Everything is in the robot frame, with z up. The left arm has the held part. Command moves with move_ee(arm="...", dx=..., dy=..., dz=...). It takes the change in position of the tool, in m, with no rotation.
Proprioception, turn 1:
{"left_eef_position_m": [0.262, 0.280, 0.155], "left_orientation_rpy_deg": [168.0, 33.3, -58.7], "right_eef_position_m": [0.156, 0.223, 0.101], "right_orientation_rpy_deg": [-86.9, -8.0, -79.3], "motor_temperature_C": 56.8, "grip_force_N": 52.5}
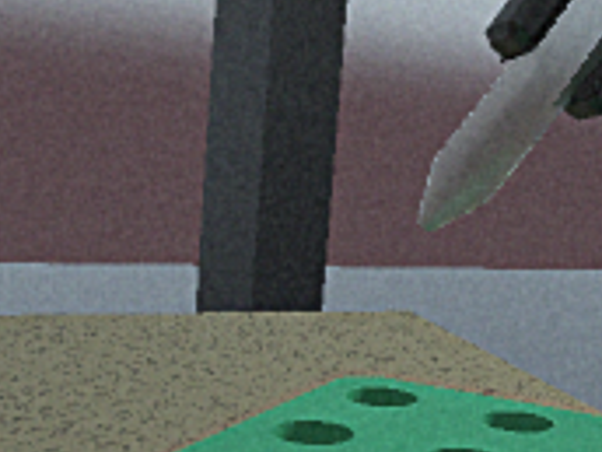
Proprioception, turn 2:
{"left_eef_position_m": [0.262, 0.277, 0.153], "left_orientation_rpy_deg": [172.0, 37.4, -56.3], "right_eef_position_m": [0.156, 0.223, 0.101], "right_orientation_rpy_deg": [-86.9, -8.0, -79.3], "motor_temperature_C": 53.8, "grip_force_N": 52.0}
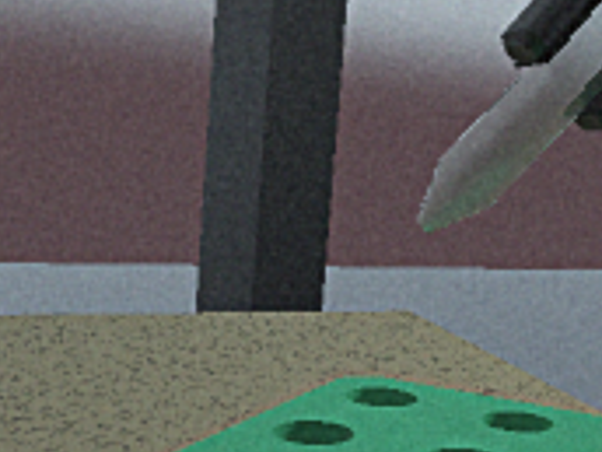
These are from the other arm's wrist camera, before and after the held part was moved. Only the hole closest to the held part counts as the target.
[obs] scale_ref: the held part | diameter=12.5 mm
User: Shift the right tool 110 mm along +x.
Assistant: move_ee(arm="right", dx=0.110, dy=0.000, dz=0.000)
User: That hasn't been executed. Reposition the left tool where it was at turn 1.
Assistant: move_ee(arm="left", dx=0.000, dy=0.003, dz=0.002)
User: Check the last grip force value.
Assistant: 52.0 N
